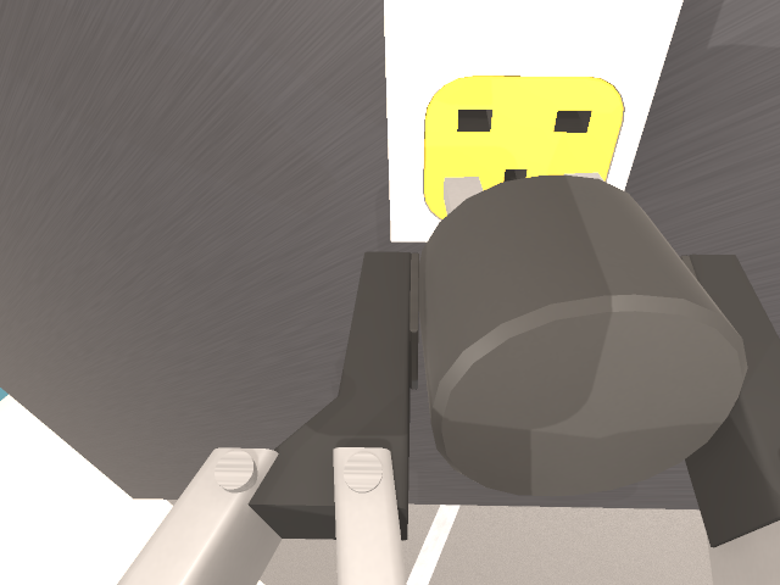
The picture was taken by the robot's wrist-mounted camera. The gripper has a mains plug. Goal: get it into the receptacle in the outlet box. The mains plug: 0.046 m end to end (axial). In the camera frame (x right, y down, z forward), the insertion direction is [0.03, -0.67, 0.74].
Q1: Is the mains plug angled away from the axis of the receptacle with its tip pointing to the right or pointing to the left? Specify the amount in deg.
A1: Left, 5°
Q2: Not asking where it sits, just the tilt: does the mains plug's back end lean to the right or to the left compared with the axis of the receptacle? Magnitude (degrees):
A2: Right, 5°
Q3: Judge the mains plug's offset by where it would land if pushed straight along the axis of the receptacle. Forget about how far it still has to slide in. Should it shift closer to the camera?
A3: No
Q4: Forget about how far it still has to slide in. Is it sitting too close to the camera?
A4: Yes
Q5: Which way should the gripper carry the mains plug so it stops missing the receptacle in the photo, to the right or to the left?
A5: It should carry it to the right.
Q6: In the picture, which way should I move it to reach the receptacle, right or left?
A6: right
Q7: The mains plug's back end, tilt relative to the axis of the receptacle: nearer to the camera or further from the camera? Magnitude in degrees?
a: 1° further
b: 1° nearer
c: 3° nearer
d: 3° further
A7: c
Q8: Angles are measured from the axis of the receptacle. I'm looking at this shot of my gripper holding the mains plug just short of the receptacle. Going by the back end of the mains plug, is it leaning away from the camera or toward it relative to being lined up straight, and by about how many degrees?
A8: Toward the camera, 3°
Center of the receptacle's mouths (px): [517, 158]
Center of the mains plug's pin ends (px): [513, 227]
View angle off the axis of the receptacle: 31°
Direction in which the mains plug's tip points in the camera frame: [-0.05, -0.62, 0.78]
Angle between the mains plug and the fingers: 17°
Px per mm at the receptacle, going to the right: 4.3
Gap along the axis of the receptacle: 29.5 mm
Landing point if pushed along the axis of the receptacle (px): [498, 152]
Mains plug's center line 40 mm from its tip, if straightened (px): [548, 395]
